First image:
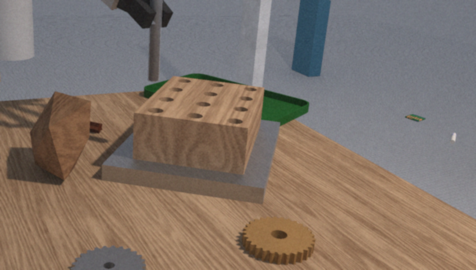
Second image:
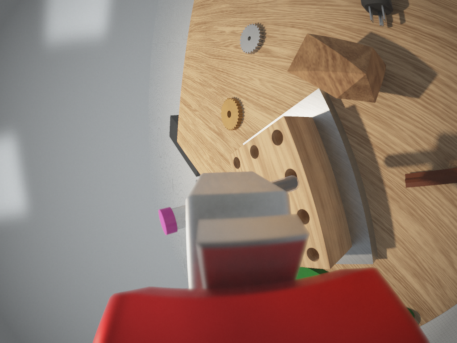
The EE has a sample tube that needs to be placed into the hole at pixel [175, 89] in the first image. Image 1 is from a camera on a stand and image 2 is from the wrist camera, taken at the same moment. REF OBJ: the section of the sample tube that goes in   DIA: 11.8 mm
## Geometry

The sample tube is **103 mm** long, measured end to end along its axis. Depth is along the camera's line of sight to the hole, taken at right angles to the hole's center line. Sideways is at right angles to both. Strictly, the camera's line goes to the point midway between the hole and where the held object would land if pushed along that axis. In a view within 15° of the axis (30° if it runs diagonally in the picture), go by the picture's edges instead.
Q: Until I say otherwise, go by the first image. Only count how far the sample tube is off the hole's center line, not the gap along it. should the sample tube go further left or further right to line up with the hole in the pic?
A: further right

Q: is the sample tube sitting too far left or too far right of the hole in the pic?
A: too far left

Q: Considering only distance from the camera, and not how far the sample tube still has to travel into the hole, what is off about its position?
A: It is too close to the camera
